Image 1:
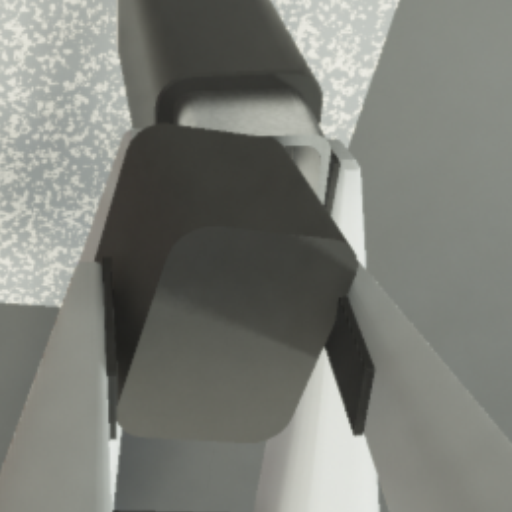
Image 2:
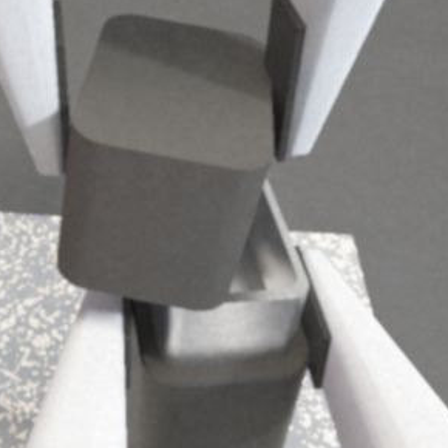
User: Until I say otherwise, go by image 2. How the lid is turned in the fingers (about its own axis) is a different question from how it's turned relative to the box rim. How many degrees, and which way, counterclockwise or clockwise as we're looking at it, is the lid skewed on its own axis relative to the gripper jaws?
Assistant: 14 degrees clockwise
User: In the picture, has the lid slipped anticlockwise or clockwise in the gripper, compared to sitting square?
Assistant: clockwise
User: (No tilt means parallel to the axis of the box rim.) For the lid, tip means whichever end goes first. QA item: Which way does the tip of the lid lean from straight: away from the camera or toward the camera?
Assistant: The tip leans 2° toward the camera.
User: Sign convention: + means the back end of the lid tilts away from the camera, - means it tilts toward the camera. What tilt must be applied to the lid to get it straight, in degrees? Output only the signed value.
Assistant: -2
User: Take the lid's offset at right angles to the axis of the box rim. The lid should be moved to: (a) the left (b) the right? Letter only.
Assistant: b
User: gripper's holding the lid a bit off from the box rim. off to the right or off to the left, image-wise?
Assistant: to the left
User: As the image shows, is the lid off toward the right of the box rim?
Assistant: No
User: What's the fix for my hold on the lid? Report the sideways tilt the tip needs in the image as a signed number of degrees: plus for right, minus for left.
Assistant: 6°
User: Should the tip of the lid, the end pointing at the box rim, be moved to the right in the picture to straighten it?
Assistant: Yes
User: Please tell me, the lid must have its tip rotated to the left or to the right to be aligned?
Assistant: To the right.
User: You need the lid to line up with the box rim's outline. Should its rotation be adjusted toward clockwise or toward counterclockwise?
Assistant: It should be adjusted toward counterclockwise.
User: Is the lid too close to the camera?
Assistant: Yes.
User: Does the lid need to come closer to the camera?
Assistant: No.
